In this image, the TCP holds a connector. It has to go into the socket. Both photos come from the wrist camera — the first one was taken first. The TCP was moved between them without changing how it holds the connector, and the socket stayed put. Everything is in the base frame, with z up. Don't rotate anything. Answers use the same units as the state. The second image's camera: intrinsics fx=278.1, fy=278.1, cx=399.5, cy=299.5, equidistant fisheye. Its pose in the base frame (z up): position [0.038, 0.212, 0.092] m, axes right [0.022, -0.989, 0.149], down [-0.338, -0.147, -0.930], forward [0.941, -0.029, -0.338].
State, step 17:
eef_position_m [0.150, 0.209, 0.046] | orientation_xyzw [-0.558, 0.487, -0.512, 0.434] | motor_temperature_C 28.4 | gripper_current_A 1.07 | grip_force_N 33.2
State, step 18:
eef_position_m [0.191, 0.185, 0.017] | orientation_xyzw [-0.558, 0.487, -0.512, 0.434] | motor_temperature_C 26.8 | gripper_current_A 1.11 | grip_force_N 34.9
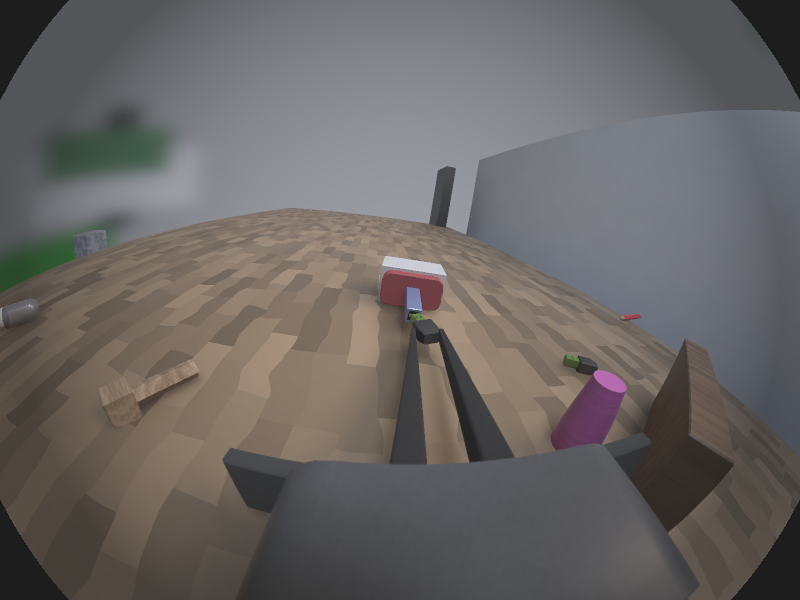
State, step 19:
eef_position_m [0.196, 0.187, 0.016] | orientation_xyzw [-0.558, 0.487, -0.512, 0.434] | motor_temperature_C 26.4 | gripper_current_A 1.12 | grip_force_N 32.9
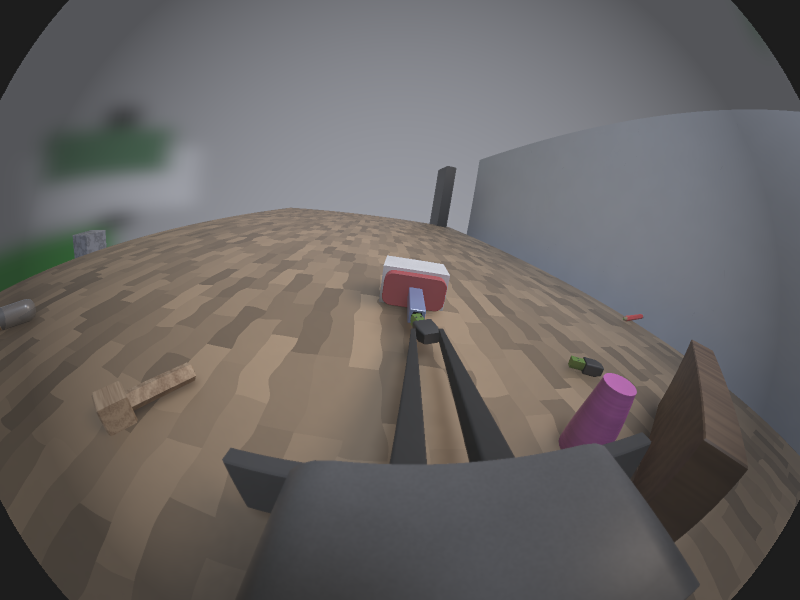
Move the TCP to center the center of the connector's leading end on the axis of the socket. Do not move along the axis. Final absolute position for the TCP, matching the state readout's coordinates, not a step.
[0.196, 0.186, 0.016]
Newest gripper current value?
1.12 A
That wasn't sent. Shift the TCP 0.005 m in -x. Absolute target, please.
[0.191, 0.187, 0.016]
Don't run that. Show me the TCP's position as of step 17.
[0.150, 0.209, 0.046]
